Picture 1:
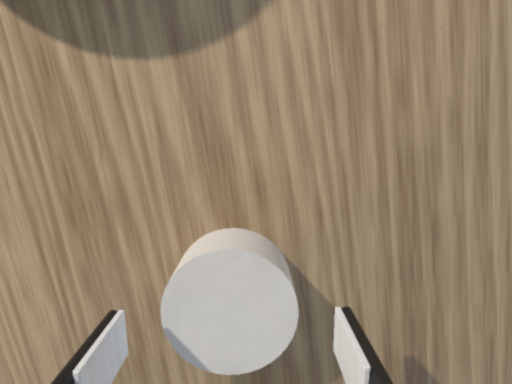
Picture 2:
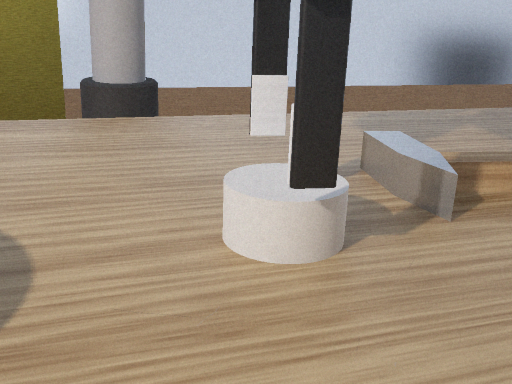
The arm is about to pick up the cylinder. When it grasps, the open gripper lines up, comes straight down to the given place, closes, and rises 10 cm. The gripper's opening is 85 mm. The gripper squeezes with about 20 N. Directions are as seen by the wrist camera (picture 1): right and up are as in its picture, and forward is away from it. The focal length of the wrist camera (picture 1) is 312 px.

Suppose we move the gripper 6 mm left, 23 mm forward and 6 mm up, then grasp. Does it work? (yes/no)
yes

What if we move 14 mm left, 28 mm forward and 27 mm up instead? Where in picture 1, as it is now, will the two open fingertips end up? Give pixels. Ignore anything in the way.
(122, 252) and (292, 250)

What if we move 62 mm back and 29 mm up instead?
(6, 324) and (405, 318)

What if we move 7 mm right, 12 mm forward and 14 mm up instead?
(152, 288) and (342, 285)

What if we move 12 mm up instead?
(126, 302) and (333, 299)
